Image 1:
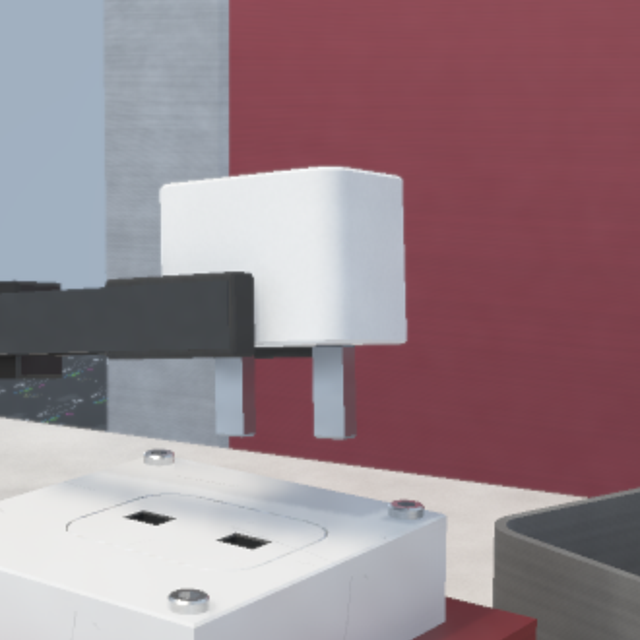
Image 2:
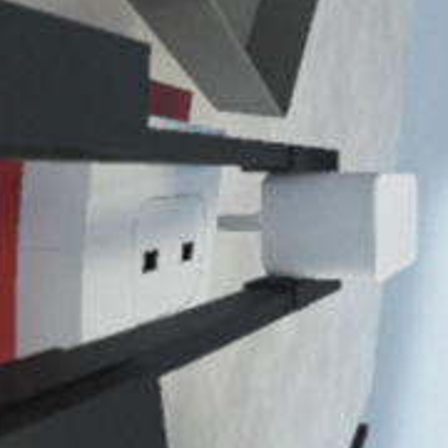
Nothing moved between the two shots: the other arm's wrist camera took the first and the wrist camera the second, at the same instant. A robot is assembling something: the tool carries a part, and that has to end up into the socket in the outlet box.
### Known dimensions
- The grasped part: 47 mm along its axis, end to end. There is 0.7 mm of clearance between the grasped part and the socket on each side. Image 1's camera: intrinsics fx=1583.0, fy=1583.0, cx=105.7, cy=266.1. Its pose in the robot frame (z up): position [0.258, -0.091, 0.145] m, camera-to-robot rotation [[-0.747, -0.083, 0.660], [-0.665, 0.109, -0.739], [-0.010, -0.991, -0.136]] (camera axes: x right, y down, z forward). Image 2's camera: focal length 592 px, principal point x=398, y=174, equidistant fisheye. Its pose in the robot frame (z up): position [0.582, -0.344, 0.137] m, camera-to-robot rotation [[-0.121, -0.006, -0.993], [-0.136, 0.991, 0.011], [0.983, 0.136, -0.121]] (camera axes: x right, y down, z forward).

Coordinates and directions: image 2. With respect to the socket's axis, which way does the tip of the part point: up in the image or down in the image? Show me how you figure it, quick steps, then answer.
Tip at x=241, y=219
30 mm back along its center line: x=338, y=221
If it were straight, that would be at x=342, y=236
The difference has a component of 13.4 px up in the image
At about 3.65 px/mm, that's 13.4 / 3.65 = 3.7 mm
Its tail end leans asin(3.7 / 30) = 7° that way, so its tip points down in the image
=> down

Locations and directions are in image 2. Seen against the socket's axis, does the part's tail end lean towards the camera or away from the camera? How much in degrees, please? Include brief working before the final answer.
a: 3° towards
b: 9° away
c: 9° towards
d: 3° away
If it were straight, the part would be seen about 69° from end-on
It's seen about 60° from end-on
Its tail end leans 69 - 60 = 9° towards the camera, so its tip points away from the camera
=> c

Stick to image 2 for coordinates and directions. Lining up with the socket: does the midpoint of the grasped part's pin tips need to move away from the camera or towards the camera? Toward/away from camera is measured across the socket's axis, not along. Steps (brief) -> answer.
Image 2: tip at x=241, y=219, socket at x=170, y=256
Image 1: tip at x=284, y=437, socket at x=195, y=529
Let g be the gap along the axis, d the offset away from image 2's camera, and s the offset downward in image 2
s ≈ -14.2 mm
In image 2 it looks 18.3 mm out along the axis: 0.89 g + 0.46 d + 0.02 s = 18.3
In image 1 it looks 16.7 mm out along the axis: 0.96 g - 0.22 d - 0.2 s = 16.7
Solving: g = 16.4 mm, d = 8.6 mm
=> towards

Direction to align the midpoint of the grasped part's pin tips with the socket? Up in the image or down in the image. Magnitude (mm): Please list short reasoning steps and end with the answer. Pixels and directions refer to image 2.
Tip at x=241, y=219, socket at x=170, y=256
Gap along the axis ≈ 16.5 mm
Pushed straight in, it lands at x=191, y=210
Its miss has a component of 48.9 px up in the image
Scale that way ≈ 3.44 px/mm
Offset = 48.9 / 3.44 = 14.2 mm
=> down, 14.2 mm
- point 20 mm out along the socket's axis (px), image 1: x=195, y=422
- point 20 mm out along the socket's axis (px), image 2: x=233, y=269
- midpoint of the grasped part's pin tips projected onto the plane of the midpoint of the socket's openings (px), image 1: x=284, y=524
